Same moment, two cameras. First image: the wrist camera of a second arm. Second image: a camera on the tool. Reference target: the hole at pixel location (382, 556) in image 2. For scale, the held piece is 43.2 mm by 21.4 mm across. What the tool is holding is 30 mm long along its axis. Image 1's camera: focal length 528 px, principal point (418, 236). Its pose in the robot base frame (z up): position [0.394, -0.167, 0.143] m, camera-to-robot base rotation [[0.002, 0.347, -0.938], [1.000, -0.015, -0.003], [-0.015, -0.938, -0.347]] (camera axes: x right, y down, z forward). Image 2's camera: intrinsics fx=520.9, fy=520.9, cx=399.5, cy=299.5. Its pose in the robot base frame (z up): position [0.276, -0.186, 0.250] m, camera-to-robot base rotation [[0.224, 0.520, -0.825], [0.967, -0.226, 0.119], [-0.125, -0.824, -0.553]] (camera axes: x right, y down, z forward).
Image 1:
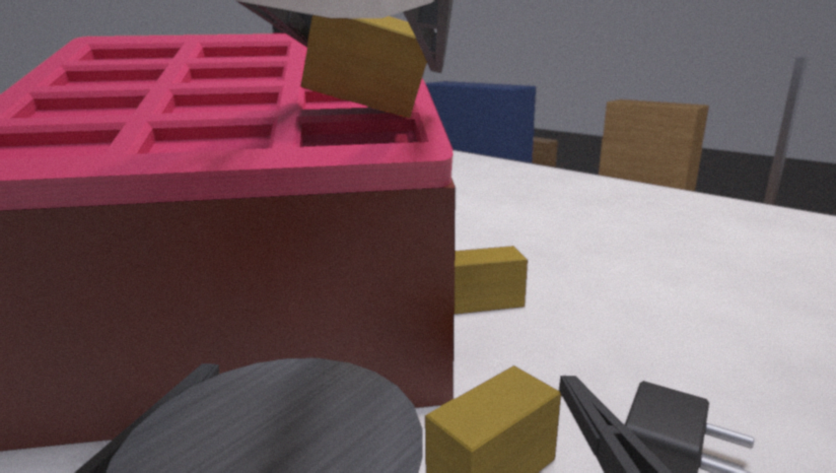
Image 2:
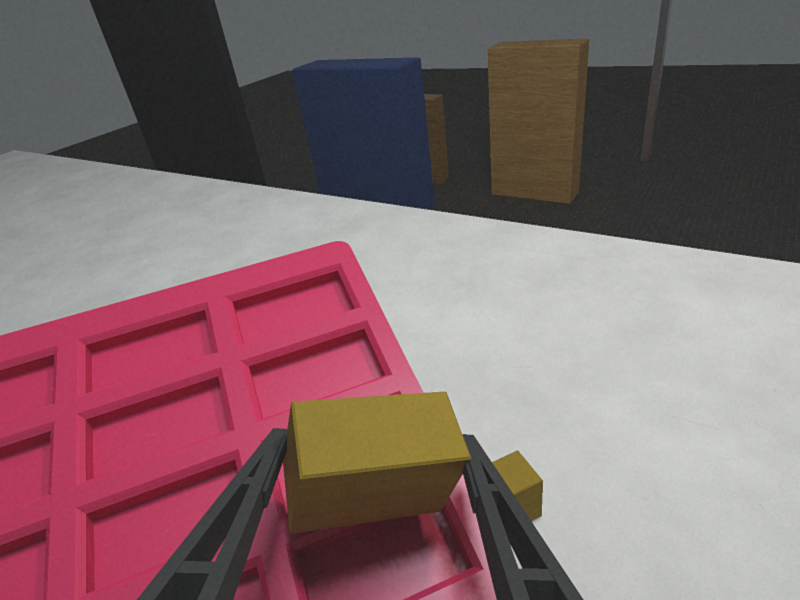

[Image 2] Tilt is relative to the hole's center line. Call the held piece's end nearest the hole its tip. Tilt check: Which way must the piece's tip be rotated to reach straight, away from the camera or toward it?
The tip must be rotated 3° away from the camera.

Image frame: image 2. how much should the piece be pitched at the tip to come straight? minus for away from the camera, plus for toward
-3°

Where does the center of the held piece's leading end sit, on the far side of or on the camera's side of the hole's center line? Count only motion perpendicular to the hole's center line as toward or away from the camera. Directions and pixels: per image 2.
far side

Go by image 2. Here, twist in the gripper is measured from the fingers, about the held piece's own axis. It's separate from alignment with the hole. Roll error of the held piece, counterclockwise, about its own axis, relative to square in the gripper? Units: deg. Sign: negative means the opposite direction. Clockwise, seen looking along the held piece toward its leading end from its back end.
14

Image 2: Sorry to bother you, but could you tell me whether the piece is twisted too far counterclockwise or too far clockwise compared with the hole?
Clockwise

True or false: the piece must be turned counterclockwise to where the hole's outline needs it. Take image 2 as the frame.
True

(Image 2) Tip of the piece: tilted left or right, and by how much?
Left by 15°

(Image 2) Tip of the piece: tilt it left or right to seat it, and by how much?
Right by 15°
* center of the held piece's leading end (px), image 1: (358, 94)
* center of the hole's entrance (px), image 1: (360, 128)
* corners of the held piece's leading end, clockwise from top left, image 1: (310, 72), (409, 101), (408, 118), (301, 87)
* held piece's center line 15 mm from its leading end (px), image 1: (367, 58)
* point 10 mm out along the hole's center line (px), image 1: (359, 103)
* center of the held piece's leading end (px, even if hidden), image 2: (361, 487)
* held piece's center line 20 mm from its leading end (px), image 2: (374, 450)
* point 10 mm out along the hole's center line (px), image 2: (380, 545)
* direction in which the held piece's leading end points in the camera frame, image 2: [-0.22, 0.72, 0.65]
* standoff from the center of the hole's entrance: 0.0062 m
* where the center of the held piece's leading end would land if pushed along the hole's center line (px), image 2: (362, 495)
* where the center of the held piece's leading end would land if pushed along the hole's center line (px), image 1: (359, 109)

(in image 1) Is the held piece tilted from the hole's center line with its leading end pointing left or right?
left
